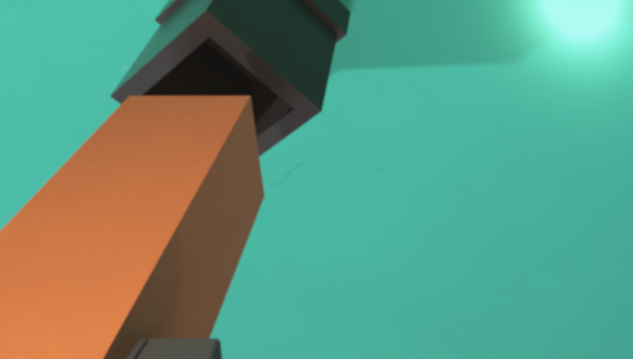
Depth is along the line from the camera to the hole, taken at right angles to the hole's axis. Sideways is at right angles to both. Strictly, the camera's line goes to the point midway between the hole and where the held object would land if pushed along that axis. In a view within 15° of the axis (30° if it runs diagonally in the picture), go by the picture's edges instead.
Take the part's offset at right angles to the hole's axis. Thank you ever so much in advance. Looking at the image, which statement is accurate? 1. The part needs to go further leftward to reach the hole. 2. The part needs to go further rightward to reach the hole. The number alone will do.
1
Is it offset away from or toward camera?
Away
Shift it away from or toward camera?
Toward
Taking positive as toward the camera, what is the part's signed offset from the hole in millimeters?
-0.6 mm
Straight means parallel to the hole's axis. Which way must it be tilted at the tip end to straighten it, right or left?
left
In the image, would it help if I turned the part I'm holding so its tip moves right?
No
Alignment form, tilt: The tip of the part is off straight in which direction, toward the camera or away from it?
The tip is off straight by 7° away from the camera.
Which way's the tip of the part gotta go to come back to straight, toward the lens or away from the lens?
Toward
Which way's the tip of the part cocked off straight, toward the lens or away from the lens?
Away
